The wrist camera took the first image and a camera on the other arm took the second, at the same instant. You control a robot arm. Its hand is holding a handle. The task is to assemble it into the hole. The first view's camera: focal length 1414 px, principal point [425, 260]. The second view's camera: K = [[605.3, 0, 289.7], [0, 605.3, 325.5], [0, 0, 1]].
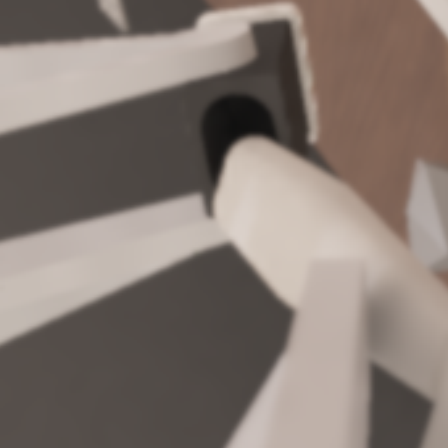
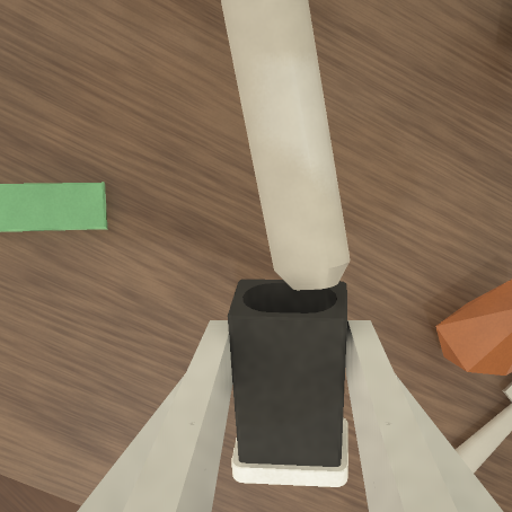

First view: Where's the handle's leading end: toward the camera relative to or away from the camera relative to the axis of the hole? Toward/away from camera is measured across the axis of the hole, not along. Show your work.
The first view: leading end at [245, 184], hole at [241, 148]
The second view: leading end at [315, 285], hole at [289, 297]
Let g be the gap along the axis, d the offset away from the first view's camera, and s the offset to the right in the first view
s ≈ 1.8 mm
In the first view it looks 5.1 mm out along the axis: 0.33 g + 0.94 d - 0.01 s = 5.1
In the second view it looks 2.1 mm out along the axis: 0.88 g - 0.22 d + 0.43 s = 2.1
Solving: g = 2.6 mm, d = 4.5 mm
=> Away
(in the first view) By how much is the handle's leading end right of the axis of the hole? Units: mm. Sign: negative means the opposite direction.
1.8
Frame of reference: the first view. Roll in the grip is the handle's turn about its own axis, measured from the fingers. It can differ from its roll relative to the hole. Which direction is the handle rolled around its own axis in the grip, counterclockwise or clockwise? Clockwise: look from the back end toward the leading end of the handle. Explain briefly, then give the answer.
Across its leading end, its midline runs from [237, 212] to [254, 156]
Square in the fingers, that would run from [247, 213] to [244, 155]
So it's rolled about 20° clockwise
=> Clockwise
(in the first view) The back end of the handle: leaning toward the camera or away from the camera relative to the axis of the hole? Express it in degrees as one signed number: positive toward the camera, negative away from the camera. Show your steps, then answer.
Leading end at [245, 184]
50 mm back along its center line: [304, 233]
If it were straight, that would be at [213, 327]
The difference has a component of 103.4 px toward the camera
At about 7.55 px/mm, that's 103.4 / 7.55 = 13.7 mm
Its back end leans asin(13.7 / 50) = 16° that way, so its leading end points away from the camera
=> 16
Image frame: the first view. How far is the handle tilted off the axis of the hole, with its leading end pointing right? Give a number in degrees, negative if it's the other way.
-9
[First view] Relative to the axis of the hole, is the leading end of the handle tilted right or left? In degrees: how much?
Left, 9°
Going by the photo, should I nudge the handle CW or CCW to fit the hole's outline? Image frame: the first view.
Nudge it 27° CCW.
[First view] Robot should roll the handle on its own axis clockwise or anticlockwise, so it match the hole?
anticlockwise
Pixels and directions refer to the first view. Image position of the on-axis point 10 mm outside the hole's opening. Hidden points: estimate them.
[236, 170]
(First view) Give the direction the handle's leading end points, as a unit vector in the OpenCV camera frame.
[-0.26, -0.17, 0.95]
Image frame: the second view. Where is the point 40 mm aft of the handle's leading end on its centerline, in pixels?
[274, 59]
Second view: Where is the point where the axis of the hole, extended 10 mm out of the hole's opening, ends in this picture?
[289, 249]
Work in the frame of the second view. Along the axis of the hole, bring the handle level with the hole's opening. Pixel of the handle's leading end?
[315, 298]
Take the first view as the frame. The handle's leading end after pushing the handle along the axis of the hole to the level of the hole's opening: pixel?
[247, 178]
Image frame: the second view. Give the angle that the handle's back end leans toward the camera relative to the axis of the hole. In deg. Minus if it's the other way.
-15
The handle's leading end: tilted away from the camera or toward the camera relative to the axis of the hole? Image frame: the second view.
Toward
